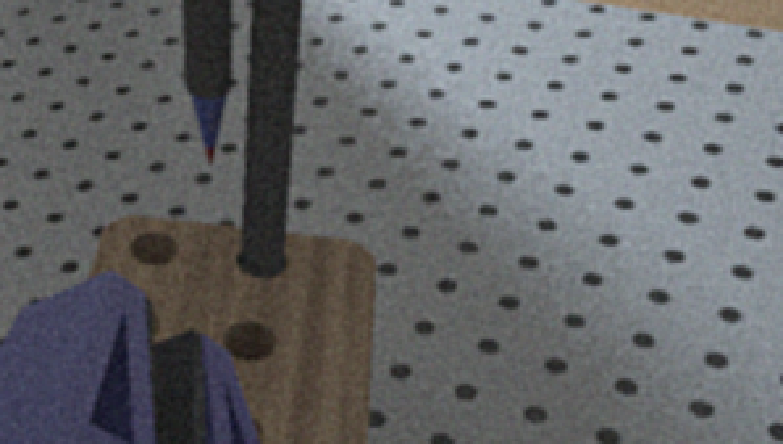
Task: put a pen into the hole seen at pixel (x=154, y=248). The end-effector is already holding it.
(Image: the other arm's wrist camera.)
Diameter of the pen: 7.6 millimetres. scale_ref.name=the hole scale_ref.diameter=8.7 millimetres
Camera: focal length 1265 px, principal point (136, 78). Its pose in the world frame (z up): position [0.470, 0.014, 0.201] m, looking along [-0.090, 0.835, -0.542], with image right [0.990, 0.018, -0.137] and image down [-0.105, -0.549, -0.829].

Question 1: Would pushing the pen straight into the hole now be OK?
Not yet. Tilt the pen's back end 2° right and 3° to the far side, pivoting on its leading end. Move the pen 9 mm left and 1 mm to the far side. Then push it straight in.
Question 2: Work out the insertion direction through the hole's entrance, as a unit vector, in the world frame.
[-0.12, 0.02, -0.99]
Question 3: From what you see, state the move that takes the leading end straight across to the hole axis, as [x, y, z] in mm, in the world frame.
[-9.3, 0.7, 1.2]
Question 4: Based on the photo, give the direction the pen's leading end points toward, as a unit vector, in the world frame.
[-0.09, 0.08, -0.99]
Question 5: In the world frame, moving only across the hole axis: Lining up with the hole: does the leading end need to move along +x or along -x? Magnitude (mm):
-x, 9 mm
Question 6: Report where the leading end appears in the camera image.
(210, 163)
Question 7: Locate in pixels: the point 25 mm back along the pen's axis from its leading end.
(207, 40)
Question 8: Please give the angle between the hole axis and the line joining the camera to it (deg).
48°
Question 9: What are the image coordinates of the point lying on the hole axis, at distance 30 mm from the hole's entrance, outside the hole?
(153, 108)
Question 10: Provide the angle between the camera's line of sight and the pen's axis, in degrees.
48°
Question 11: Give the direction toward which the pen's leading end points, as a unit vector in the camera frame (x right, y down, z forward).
[0.05, 0.79, 0.61]
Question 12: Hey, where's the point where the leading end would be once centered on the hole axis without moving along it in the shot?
(153, 160)
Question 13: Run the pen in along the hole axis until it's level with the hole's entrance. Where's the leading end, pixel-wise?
(208, 251)
